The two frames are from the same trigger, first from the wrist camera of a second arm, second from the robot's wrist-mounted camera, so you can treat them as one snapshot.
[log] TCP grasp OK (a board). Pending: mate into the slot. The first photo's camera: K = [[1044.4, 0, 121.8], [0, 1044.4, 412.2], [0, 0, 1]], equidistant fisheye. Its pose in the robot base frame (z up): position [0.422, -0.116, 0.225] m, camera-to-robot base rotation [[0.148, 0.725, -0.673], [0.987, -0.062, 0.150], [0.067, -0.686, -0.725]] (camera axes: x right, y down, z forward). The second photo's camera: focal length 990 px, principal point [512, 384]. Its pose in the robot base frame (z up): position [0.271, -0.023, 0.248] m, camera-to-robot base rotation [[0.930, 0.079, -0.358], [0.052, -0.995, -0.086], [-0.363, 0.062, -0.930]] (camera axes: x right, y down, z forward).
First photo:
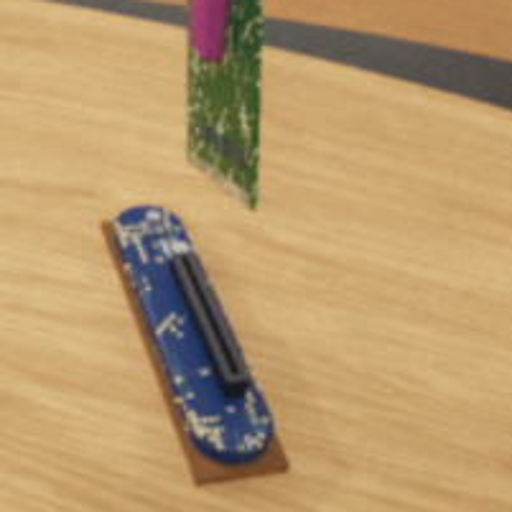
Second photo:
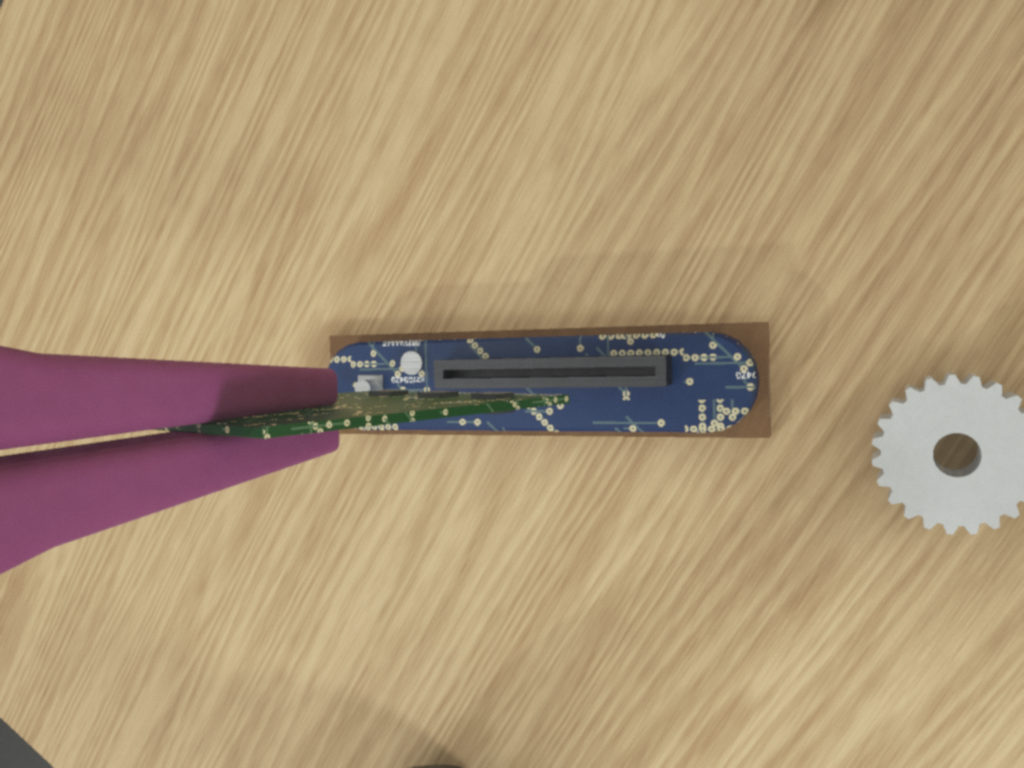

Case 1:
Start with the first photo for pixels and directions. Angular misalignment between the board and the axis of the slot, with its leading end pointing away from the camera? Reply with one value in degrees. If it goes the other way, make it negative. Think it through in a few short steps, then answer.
If it were straight, the board would be seen about 57° from end-on
It's seen about 75° from end-on
Its back end leans 75 - 57 = 18° further from the camera, so its leading end points nearer to the camera
Final answer: -18
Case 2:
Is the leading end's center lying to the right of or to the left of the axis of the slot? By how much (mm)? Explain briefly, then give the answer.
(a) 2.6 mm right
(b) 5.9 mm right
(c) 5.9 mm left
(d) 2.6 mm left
Leading end at [219, 184], slot at [208, 311]
Gap along the axis ≈ 46.5 mm
Pushed straight in, it lands at [200, 310]
Its miss has a component of 8.6 px to the left
Scale that way ≈ 3.27 px/mm
Offset = 8.6 / 3.27 = 2.6 mm
Final answer: d
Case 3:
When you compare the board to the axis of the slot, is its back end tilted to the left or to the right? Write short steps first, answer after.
Leading end at [219, 184]
30 mm back along its center line: [221, 77]
If it were straight, that would be at [233, 90]
The difference has a component of 14.2 px to the left
At about 3.78 px/mm, that's 14.2 / 3.78 = 3.8 mm
Its back end leans asin(3.8 / 30) = 7° that way, so its leading end points to the right
Final answer: Left
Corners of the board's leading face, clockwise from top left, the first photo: [187, 162], [192, 162], [256, 210], [250, 210]
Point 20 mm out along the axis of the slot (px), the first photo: [216, 260]
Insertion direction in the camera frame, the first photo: [-0.07, 0.69, 0.72]
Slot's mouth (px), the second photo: [544, 372]
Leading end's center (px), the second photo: [463, 396]
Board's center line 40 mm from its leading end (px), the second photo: [303, 411]
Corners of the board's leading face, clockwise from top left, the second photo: [376, 390], [567, 394], [567, 403], [376, 397]
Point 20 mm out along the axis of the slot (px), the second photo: [515, 377]
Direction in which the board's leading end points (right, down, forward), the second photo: [0.66, -0.06, 0.75]
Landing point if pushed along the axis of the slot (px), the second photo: [540, 382]
